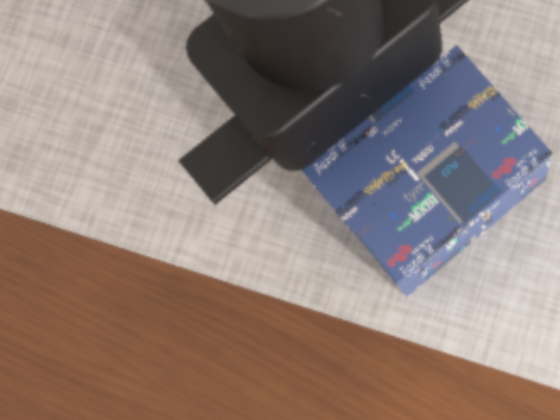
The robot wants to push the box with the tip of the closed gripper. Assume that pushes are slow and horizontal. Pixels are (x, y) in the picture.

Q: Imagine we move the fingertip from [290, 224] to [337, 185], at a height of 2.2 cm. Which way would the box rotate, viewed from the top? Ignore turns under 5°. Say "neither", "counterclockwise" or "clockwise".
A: clockwise
